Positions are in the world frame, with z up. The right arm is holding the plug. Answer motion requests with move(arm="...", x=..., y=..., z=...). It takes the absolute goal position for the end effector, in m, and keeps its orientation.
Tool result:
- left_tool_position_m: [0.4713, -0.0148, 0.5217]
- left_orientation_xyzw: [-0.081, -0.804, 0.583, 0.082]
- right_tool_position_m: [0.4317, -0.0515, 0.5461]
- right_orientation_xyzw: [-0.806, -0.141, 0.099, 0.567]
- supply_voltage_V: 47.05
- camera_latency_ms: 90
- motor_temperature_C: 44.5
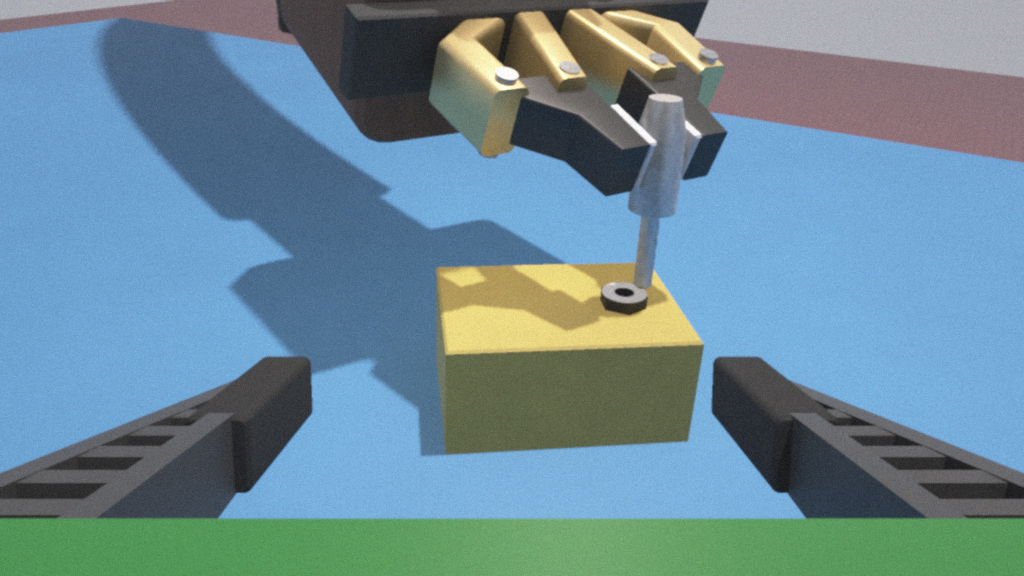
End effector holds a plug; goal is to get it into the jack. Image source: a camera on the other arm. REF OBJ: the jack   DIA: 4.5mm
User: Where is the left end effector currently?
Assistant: [0.4713, -0.0148, 0.5217]
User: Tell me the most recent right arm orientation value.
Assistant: [-0.806, -0.141, 0.099, 0.567]
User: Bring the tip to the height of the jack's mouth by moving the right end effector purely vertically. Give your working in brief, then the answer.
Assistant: Now at [0.4317, -0.0515, 0.5461]
Move by [0.0000, 0.0000, -0.0022]
x: 0.4317 + 0.0000 = 0.4317
y: -0.0515 + 0.0000 = -0.0515
z: 0.5461 - 0.0022 = 0.5439
So: move(arm="right", x=0.4317, y=-0.0515, z=0.5439)
